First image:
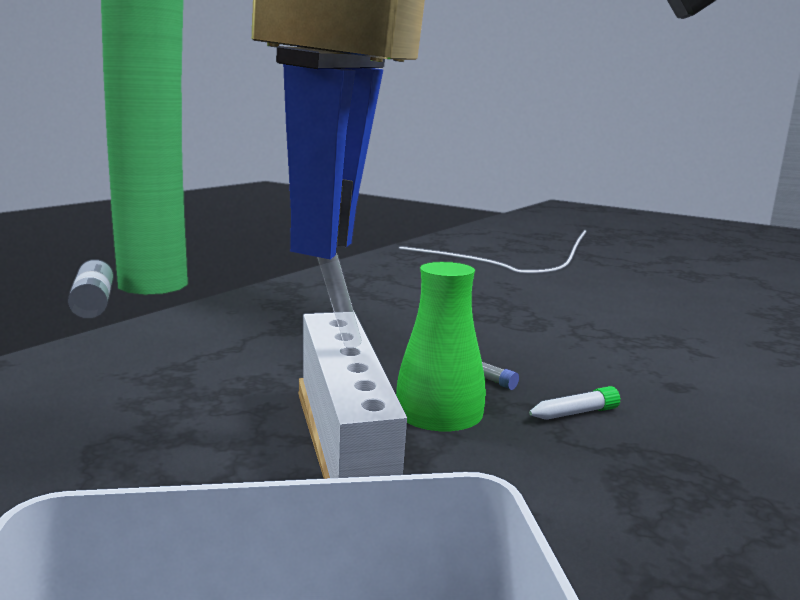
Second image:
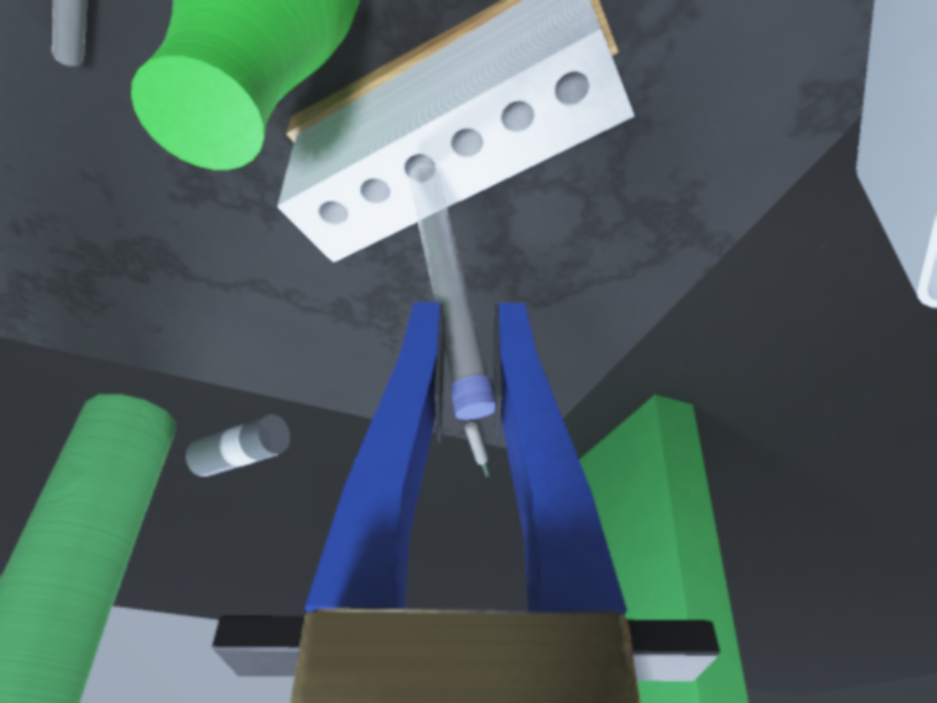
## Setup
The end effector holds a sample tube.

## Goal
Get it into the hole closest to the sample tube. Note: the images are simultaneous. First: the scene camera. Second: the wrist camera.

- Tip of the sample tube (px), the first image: (353, 343)
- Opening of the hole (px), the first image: (350, 351)
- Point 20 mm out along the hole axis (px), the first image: (351, 315)
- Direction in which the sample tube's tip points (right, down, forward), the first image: [0.21, 0.85, 0.47]
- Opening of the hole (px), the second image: (419, 168)
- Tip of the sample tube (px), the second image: (423, 173)
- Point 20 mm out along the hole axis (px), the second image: (418, 208)
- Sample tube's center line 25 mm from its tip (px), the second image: (438, 238)
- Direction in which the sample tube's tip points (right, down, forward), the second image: [-0.20, -0.89, 0.42]
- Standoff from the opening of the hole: 0.0051 m
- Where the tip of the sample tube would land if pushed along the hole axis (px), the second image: (423, 163)
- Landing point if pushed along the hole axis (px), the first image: (353, 352)

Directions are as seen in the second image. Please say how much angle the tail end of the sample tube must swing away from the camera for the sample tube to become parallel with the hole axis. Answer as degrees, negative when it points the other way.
-13

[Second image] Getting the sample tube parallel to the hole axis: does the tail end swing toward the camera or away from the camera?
Toward

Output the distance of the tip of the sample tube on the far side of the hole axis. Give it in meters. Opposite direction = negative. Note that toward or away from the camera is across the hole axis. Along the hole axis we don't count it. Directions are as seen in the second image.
-0.0018

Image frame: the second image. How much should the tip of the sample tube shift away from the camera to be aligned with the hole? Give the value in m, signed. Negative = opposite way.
+0.0018

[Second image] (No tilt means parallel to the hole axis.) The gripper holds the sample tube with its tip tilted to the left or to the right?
The tip is tilted to the left.

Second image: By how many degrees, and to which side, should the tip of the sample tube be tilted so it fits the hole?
11° to the right

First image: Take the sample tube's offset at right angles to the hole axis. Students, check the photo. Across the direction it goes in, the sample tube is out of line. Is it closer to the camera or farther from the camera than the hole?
Closer

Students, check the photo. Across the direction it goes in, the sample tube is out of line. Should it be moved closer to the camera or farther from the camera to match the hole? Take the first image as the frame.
Farther
